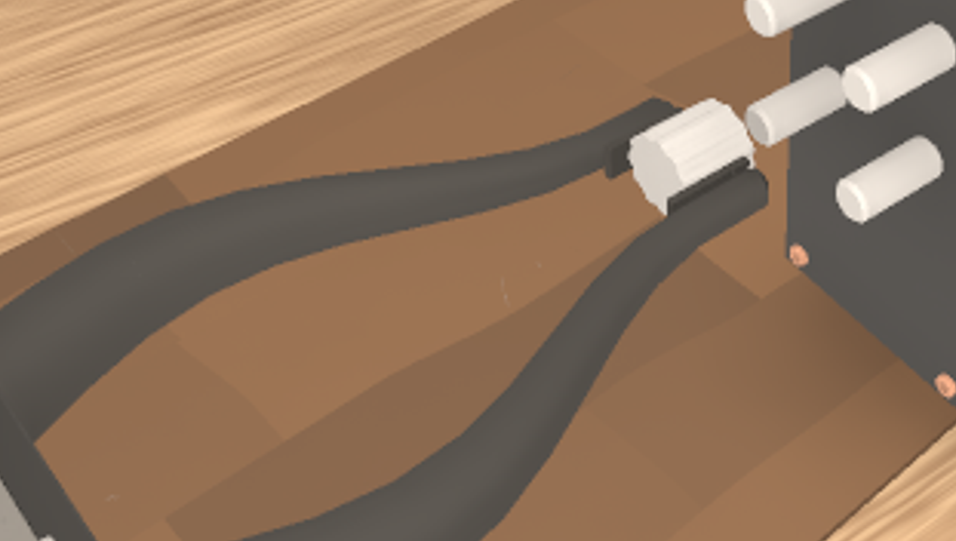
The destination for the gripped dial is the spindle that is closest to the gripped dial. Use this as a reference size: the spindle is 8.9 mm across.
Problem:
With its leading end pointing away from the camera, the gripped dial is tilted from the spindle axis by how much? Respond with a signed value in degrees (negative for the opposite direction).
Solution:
4
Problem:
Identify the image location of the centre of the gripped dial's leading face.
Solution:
(725, 138)
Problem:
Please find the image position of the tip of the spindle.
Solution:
(756, 127)
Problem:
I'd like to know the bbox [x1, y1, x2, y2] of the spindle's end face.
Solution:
[745, 110, 768, 143]
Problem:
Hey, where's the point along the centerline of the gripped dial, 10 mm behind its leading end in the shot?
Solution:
(685, 160)
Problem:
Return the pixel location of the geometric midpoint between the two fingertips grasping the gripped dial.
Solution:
(714, 146)
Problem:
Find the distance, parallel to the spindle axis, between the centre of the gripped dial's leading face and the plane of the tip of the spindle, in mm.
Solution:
6.6 mm
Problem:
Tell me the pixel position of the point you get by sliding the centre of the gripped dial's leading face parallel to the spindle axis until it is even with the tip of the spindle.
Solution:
(752, 123)
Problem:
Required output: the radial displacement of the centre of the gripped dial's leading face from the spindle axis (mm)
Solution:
1.4 mm
